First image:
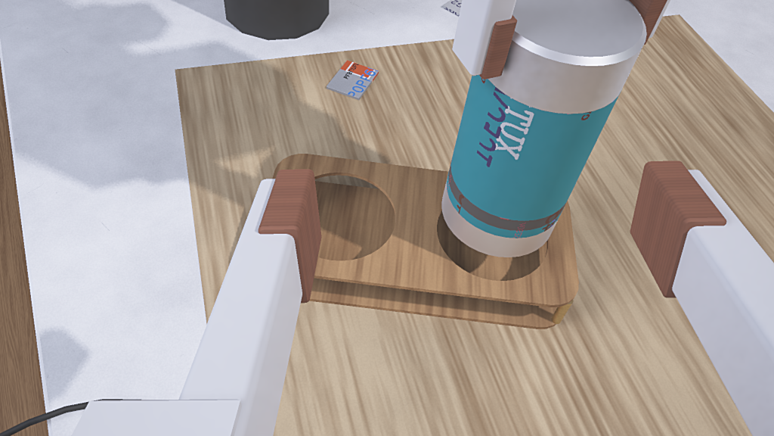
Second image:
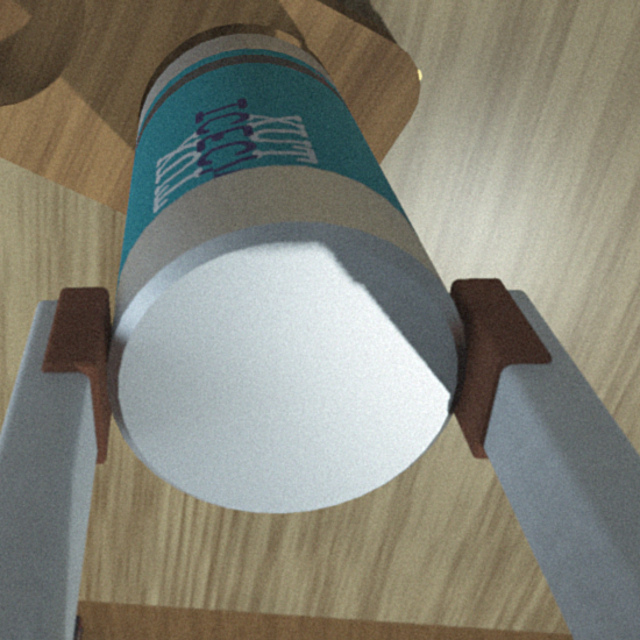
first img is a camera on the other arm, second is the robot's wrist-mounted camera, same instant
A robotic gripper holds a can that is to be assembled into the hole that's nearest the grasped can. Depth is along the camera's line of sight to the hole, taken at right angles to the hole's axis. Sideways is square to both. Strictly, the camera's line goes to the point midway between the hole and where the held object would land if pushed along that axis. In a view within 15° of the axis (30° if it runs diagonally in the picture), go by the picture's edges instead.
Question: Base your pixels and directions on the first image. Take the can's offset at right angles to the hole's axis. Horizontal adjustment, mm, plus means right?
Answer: 1 mm

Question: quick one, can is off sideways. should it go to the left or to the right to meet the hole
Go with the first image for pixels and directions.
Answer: to the right

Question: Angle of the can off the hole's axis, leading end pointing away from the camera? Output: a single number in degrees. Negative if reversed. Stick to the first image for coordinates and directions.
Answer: 0

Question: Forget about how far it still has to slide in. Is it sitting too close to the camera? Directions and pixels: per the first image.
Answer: No

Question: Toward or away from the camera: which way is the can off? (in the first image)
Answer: Away from the camera
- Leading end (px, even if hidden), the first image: (496,213)
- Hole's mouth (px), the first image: (492,233)
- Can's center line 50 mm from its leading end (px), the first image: (522,141)
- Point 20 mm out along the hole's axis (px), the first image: (501,208)
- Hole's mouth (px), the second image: (237,128)
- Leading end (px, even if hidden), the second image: (240,139)
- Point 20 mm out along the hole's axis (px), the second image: (242,153)
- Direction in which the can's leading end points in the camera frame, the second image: [0.02, -0.55, 0.83]
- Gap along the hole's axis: 14 mm
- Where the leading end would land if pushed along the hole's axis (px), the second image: (237,122)
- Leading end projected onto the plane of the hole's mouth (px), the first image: (490,230)
